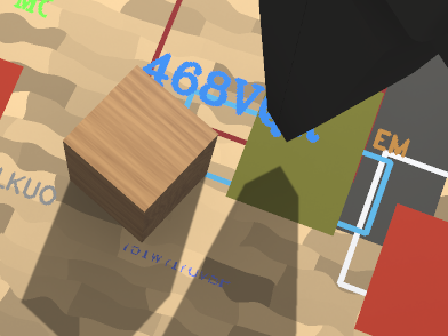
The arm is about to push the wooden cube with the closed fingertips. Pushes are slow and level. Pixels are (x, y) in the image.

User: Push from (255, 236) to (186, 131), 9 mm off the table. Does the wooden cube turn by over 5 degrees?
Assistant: Yes
